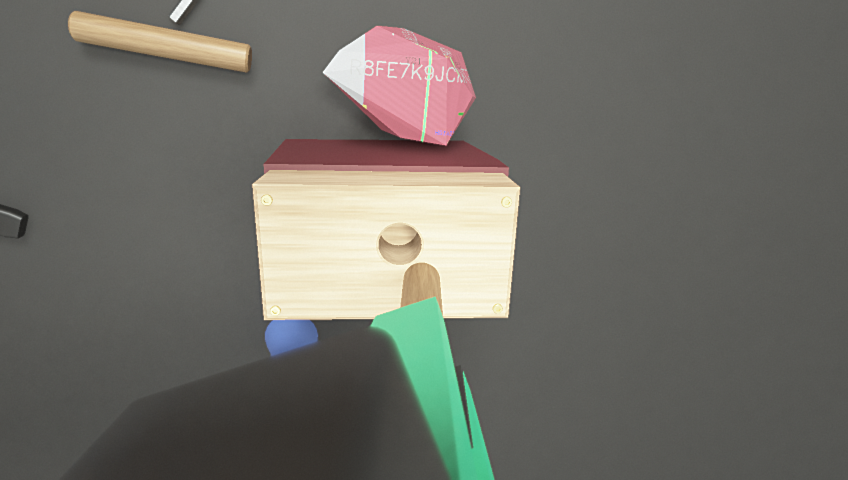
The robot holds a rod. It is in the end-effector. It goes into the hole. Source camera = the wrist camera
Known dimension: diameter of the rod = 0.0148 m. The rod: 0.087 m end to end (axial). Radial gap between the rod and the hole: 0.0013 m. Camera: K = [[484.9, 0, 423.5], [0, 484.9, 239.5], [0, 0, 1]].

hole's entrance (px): (400, 245)
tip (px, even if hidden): (421, 278)
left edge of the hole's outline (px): (378, 248)
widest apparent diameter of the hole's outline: 44 px
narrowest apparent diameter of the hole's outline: 41 px
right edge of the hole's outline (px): (421, 242)
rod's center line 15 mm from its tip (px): (421, 293)
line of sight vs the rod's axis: 21 deg
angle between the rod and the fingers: 0 deg
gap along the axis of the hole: 1.9 mm
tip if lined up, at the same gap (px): (400, 247)
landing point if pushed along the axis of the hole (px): (421, 276)
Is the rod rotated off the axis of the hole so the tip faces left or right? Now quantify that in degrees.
right, 4 deg
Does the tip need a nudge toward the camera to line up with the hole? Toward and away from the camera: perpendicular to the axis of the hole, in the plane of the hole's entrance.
yes
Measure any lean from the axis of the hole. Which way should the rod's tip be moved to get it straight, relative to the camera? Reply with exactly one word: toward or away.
toward
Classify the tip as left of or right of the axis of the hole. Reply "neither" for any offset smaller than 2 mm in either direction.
right
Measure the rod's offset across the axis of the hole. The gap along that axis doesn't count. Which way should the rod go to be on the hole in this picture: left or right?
left
